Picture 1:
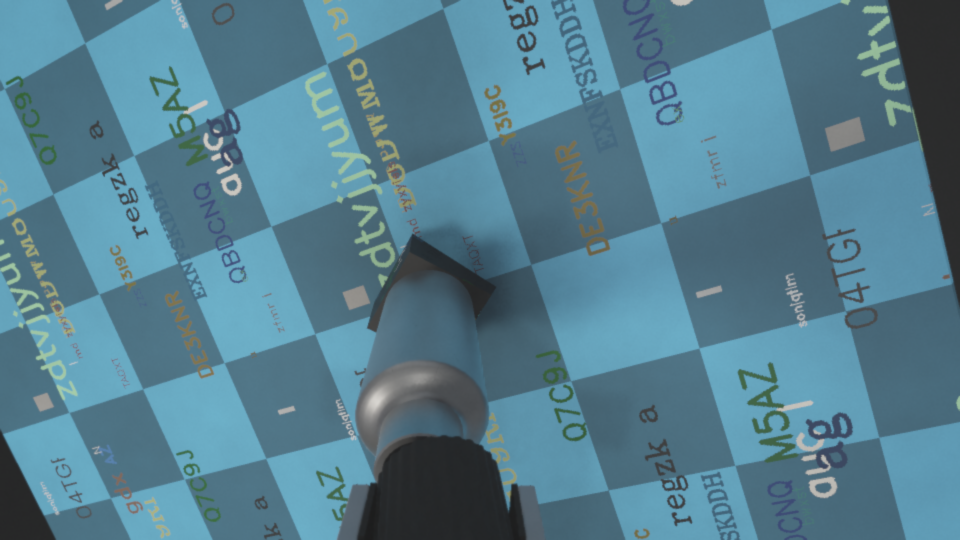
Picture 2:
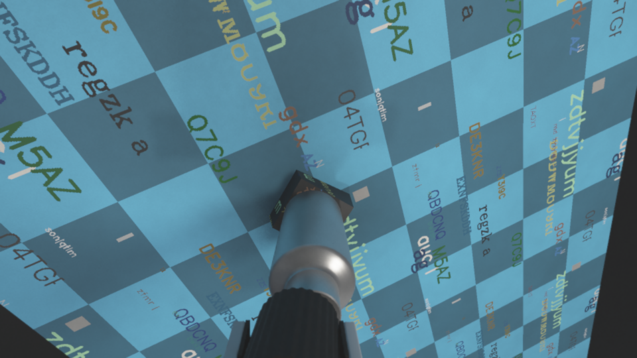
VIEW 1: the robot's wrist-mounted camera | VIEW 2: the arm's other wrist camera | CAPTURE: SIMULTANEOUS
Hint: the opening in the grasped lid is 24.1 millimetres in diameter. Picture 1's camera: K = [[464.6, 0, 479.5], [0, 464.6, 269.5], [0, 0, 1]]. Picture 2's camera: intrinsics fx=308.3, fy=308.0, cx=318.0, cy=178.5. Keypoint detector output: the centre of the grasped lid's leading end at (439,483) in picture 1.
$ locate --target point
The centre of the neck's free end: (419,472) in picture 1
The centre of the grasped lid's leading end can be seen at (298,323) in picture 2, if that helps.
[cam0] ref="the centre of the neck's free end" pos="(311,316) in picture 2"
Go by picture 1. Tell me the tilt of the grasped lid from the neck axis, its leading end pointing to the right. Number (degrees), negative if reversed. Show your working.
Leading end at (439,483)
10 mm back along its center line: (441,519)
If it were straight, that would be at (439,518)
The difference has a component of 2.7 px to the right
At about 4.53 px/mm, that's 2.7 / 4.53 = 0.6 mm
Its rear end leans asin(0.6 / 10) = 3° that way, so its leading end points to the left
Answer: -3

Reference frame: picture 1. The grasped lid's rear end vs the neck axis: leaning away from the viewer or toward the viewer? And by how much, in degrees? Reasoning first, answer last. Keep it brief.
Leading end at (439,483)
10 mm back along its center line: (441,519)
If it were straight, that would be at (439,518)
The difference has a component of 1.8 px away from the viewer
At about 3.46 px/mm, that's 1.8 / 3.46 = 0.5 mm
Its rear end leans asin(0.5 / 10) = 3° that way, so its leading end points toward the viewer
Answer: away, 3°
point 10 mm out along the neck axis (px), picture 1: (418,504)
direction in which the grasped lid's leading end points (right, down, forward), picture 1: [-0.13, -0.39, 0.91]
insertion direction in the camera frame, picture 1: [-0.08, -0.33, 0.94]
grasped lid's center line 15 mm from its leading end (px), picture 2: (293,355)
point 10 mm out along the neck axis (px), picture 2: (311,337)
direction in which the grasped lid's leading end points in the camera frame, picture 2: [0.04, -0.22, 0.98]
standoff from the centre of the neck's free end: 3.7 mm
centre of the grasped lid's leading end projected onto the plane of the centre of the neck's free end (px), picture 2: (298,316)
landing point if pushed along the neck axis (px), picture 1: (439,471)
